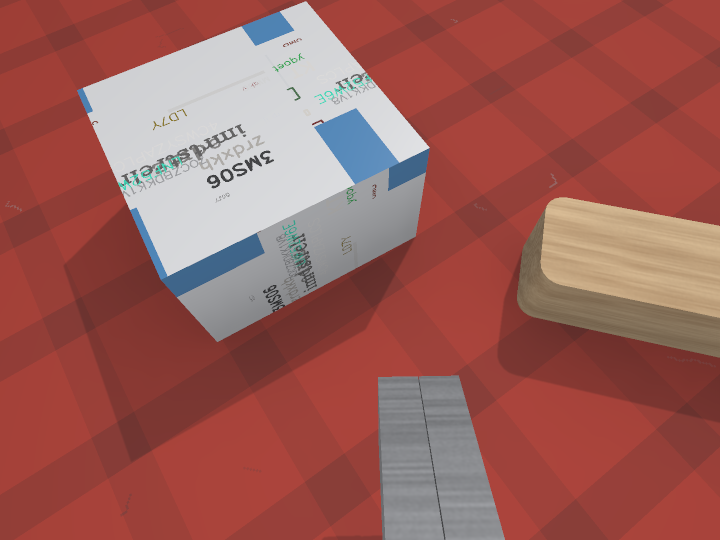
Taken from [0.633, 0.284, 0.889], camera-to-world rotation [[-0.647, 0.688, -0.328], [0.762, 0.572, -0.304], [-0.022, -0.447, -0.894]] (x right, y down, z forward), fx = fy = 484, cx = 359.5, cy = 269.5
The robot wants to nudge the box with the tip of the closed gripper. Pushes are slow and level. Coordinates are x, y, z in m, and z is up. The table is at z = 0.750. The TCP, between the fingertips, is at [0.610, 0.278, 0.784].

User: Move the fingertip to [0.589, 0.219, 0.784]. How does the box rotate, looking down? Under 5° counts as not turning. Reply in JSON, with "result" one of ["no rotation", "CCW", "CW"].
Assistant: {"result": "no rotation"}

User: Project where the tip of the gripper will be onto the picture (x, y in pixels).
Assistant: [289, 195]

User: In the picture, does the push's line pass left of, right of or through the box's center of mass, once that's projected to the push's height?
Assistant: Through it
